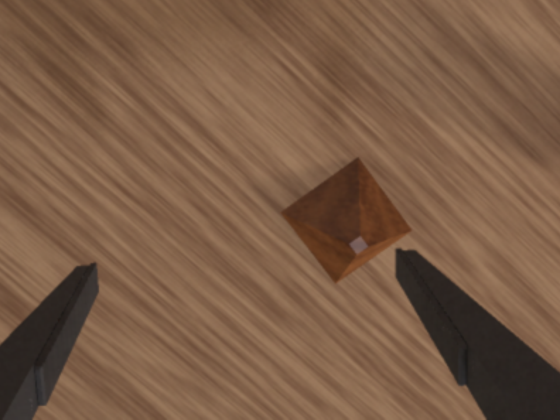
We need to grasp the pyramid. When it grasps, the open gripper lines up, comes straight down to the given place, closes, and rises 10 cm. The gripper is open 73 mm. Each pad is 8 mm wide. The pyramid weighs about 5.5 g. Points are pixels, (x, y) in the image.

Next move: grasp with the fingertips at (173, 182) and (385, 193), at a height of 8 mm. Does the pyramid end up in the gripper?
No
